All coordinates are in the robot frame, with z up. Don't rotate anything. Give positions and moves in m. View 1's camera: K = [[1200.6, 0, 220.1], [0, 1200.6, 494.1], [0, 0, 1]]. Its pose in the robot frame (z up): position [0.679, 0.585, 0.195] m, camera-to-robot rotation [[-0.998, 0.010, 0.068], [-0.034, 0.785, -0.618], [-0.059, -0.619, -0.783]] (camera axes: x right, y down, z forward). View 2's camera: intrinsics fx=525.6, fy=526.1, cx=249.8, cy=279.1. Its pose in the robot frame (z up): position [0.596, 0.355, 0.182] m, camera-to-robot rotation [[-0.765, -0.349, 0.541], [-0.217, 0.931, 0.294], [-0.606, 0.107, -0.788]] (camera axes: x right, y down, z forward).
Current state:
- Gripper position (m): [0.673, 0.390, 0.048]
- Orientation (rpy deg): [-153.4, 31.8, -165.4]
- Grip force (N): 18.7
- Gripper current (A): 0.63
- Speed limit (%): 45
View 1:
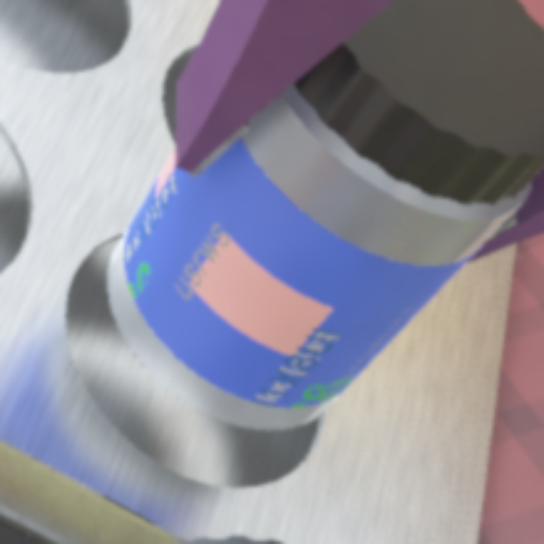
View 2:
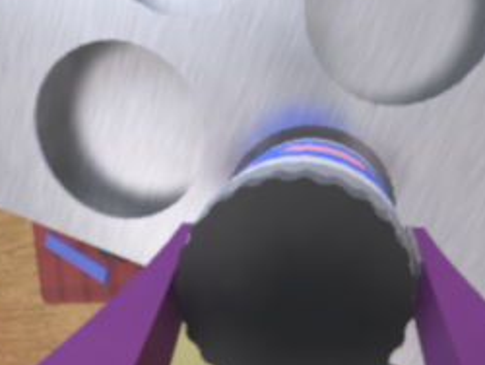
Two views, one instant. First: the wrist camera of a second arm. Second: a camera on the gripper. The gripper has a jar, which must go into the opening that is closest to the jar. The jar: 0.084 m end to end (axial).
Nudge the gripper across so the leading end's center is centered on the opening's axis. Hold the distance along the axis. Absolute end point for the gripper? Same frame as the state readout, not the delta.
[0.673, 0.391, 0.048]
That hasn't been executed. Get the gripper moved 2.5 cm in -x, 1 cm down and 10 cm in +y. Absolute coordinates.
[0.648, 0.490, 0.038]
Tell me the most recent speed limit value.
45%
